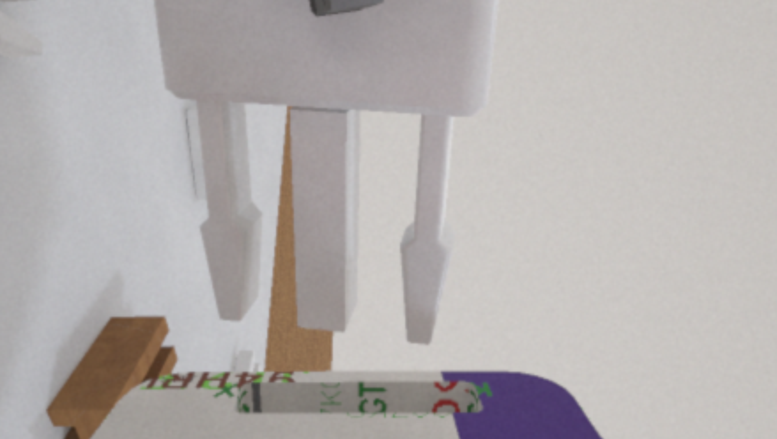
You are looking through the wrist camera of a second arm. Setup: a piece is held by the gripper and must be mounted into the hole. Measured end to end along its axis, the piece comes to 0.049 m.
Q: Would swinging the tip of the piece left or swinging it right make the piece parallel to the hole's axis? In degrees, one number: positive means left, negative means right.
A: -1
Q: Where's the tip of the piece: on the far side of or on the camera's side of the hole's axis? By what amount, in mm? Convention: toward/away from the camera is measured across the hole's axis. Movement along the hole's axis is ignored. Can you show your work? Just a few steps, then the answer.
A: Tip at (328, 317), hole at (358, 396)
Gap along the axis ≈ 10.1 mm
Pushed straight in, it lands at (329, 384)
Its miss has a component of 13.2 px away from the camera
Scale that way ≈ 3.44 px/mm
Offset = 13.2 / 3.44 = 3.8 mm
Final answer: far side, 3.8 mm
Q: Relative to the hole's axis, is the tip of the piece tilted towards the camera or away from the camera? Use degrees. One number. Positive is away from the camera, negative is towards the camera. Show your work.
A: If it were straight, the piece would be seen about 69° from end-on
It's seen about 59° from end-on
Its back end leans 69 - 59 = 10° towards the camera, so its tip points away from the camera
Final answer: 10
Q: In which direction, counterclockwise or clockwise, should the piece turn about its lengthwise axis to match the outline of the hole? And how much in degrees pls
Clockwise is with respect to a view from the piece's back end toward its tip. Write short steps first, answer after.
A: Across its tip, its midline runs from (228, 305) to (433, 329)
Matched to the hole, that would run from (222, 315) to (433, 318)
So it's rolled about 11° clockwise
Final answer: counterclockwise, 11°
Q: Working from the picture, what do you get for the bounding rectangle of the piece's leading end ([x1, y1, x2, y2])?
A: [217, 292, 436, 345]
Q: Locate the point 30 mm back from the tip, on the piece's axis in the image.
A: (326, 86)
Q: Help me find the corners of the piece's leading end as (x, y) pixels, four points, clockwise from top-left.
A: (238, 292), (436, 314), (430, 345), (217, 319)
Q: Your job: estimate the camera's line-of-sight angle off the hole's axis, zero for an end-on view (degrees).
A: 61°
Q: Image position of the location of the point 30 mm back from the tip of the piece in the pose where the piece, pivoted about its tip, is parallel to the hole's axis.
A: (323, 82)
